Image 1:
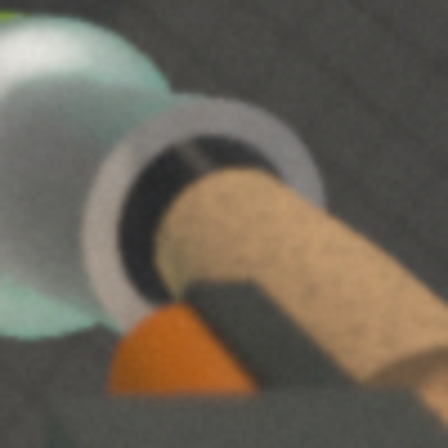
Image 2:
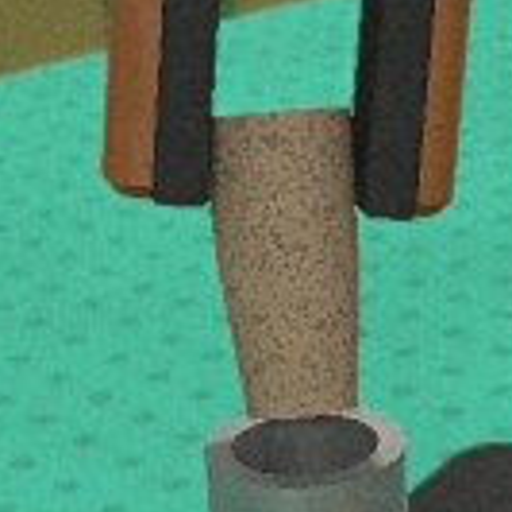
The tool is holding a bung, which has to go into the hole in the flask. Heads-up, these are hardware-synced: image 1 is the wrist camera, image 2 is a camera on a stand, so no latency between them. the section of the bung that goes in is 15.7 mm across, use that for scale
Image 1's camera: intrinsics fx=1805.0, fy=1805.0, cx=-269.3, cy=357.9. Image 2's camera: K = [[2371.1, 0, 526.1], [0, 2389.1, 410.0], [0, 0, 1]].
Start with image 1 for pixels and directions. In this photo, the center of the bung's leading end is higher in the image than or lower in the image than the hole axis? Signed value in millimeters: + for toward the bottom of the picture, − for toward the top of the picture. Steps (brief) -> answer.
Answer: Tip at (225, 235), hole at (205, 229)
Gap along the axis ≈ 3.8 mm
Pushed straight in, it lands at (205, 229)
Its miss has a component of 0.2 px toward the bottom of the picture
Scale that way ≈ 11.63 px/mm
Offset = 0.2 / 11.63 = 0.0 mm
Final answer: 0.0
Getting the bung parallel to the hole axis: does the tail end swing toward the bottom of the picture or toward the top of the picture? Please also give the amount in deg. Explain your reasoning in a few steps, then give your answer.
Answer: Tip at (225, 235)
20 mm back along its center line: (335, 354)
If it were straight, that would be at (345, 270)
The difference has a component of 83.7 px toward the bottom of the picture
At about 13.47 px/mm, that's 83.7 / 13.47 = 6.2 mm
Its tail end leans asin(6.2 / 20) = 18° that way, so its tip points toward the top of the picture
Final answer: Up, 18°
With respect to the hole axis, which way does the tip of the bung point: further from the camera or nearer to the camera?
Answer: Nearer
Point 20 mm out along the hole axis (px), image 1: (319, 262)
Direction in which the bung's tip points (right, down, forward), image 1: [-0.18, -0.51, 0.84]
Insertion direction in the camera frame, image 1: [-0.18, -0.20, 0.96]
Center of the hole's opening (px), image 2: (305, 443)
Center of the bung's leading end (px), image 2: (303, 412)
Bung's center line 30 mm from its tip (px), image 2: (276, 139)
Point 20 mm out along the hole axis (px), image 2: (295, 275)
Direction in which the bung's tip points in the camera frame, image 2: [0.09, 0.99, 0.09]
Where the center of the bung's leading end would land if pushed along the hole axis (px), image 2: (305, 443)
